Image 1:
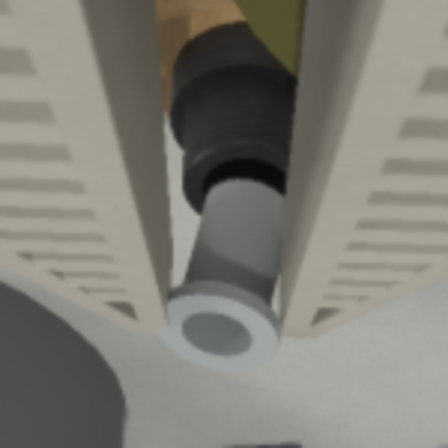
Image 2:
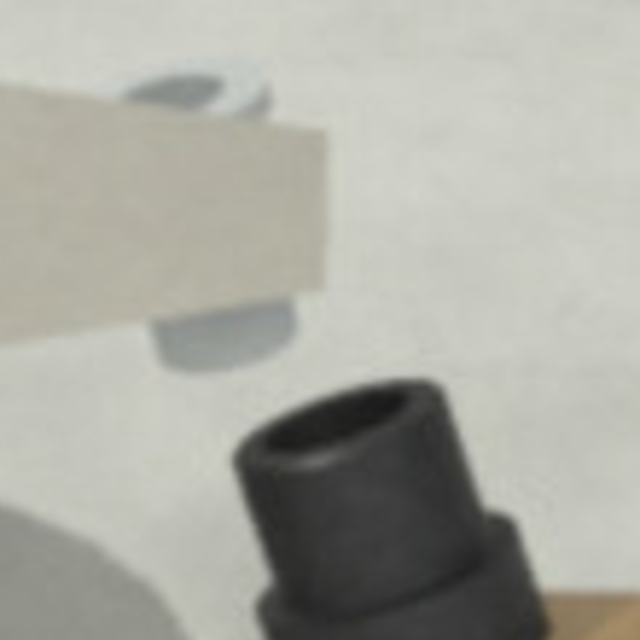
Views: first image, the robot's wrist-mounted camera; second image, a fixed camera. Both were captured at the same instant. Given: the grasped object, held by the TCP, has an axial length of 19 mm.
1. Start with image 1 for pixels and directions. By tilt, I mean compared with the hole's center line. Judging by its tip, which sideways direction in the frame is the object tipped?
Right
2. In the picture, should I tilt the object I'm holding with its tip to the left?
Yes
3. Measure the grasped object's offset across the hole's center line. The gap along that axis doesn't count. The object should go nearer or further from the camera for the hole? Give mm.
Further, 6 mm.
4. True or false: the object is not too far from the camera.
True
